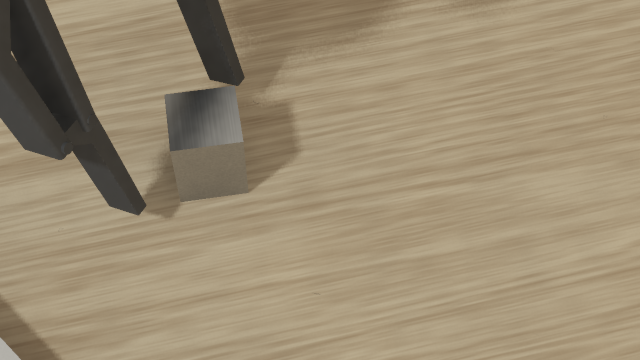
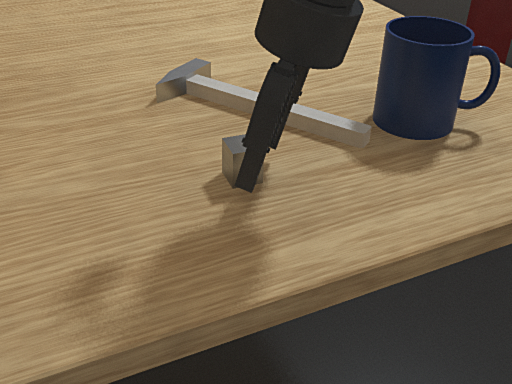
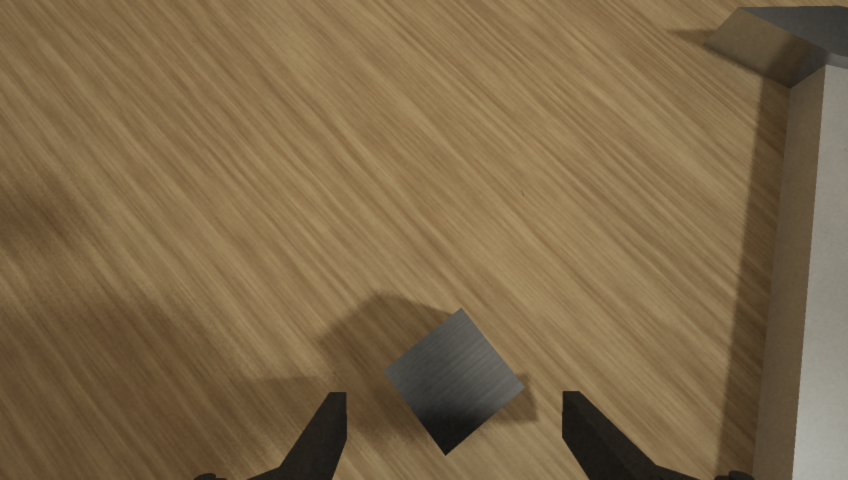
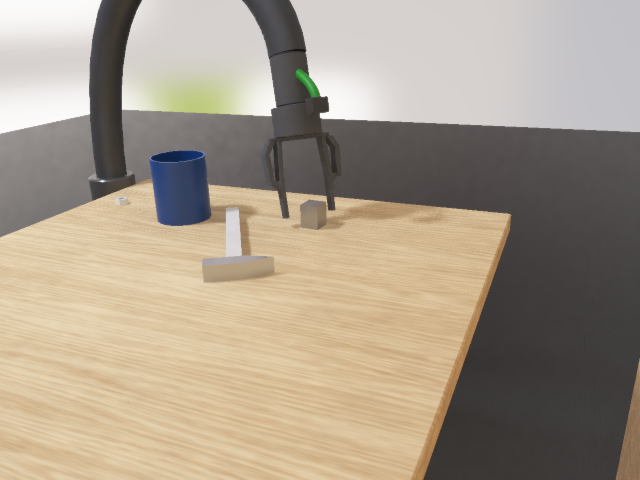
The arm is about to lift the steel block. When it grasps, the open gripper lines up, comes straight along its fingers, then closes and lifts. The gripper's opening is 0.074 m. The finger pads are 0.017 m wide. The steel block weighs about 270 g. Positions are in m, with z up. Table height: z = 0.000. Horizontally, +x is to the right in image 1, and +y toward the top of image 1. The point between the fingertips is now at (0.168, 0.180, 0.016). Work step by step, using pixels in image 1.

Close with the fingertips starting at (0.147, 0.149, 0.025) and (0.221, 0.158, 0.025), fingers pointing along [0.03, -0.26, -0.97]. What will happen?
Open fingertips: (122, 185) and (299, 167)
Their height above the table: 0.025 m
Way in: clear.
The fingers overlap it by 0.016 m from their tips.
Width at the pads: 0.029 m
Once gripped, the pads press on it head-on.
Weight: about 270 g
Center of mass: (207, 144)
The pads can hold that.
Answer: It's held firmly, and lifts cleanly.
